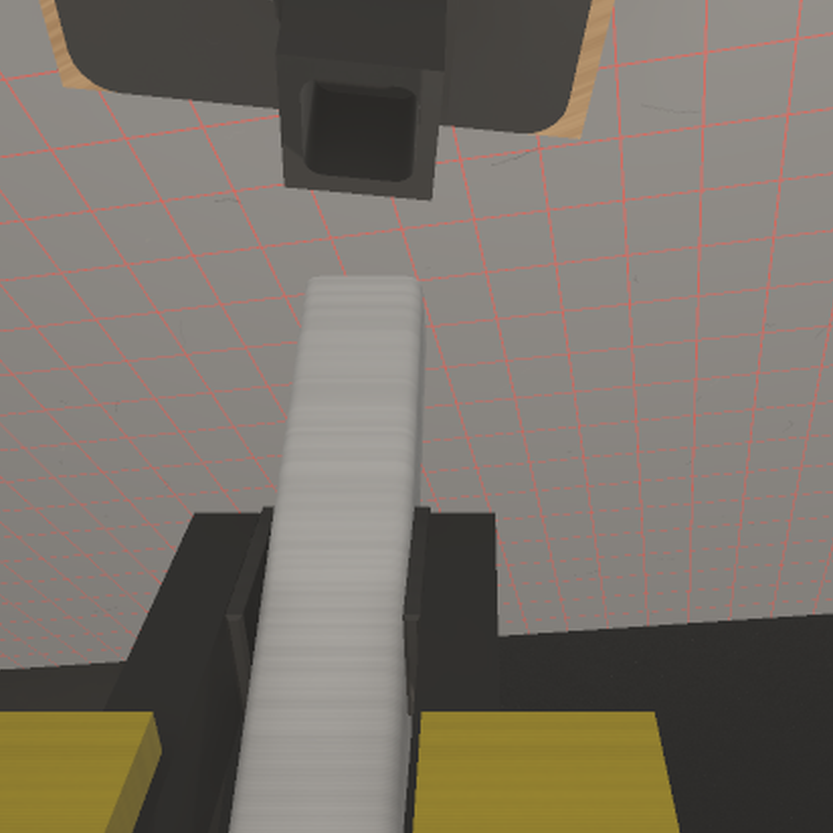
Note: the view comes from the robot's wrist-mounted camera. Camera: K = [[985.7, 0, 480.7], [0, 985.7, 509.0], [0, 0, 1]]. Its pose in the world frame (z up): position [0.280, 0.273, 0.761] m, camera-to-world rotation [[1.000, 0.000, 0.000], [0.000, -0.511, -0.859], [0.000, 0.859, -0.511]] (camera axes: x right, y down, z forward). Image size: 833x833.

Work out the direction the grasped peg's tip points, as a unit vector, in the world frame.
[0.00, -0.06, -1.00]

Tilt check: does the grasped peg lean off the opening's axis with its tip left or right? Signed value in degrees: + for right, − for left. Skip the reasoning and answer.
0

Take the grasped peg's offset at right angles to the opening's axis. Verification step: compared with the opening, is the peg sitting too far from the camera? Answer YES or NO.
YES

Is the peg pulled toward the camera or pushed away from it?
pushed

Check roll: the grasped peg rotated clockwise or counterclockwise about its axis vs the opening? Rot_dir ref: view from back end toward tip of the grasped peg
counterclockwise

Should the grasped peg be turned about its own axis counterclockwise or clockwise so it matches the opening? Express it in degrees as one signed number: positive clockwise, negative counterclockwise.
7

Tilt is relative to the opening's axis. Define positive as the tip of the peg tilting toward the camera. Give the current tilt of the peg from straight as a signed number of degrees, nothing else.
-3

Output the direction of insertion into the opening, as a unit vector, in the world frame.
[0.00, 0.00, -1.00]

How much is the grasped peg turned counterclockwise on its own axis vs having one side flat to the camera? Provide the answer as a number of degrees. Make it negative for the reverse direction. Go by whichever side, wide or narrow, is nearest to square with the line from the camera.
9

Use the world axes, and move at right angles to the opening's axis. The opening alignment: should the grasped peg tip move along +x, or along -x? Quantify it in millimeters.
-x, 3.0 mm
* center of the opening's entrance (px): (359, 133)
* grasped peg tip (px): (368, 319)
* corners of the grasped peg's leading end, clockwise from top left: (303, 276), (421, 276), (427, 358), (319, 358)
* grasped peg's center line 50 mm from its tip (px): (335, 694)
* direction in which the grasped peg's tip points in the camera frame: [0.00, -0.83, 0.56]
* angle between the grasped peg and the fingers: 24°
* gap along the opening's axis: 33.0 mm
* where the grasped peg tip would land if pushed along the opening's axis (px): (381, 141)
